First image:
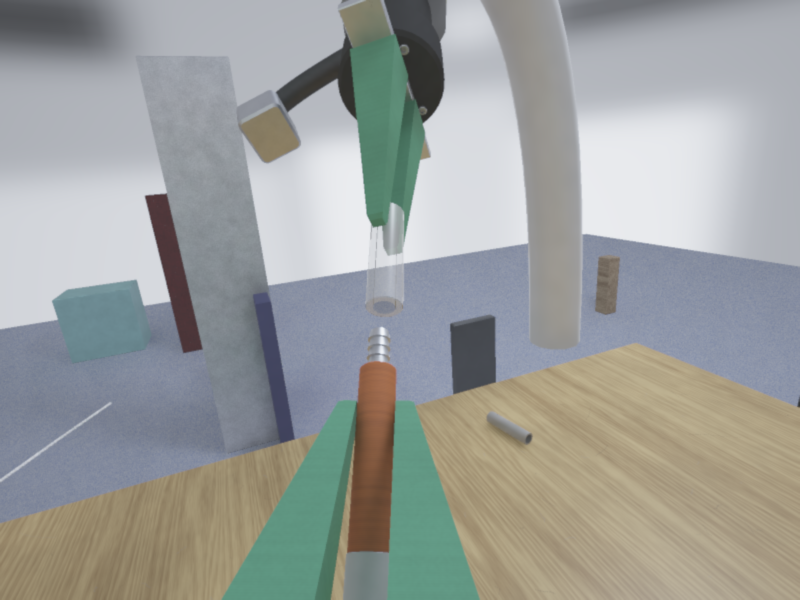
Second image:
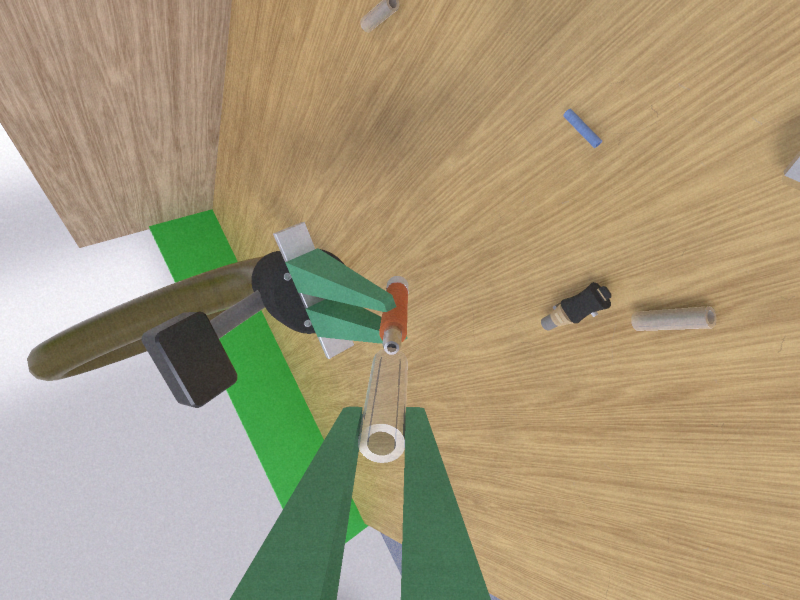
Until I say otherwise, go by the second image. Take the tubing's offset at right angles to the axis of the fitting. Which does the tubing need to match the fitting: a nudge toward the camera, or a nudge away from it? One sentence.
It needs a nudge toward the camera.
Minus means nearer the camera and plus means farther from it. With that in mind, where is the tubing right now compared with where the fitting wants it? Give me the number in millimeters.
+1.4 mm
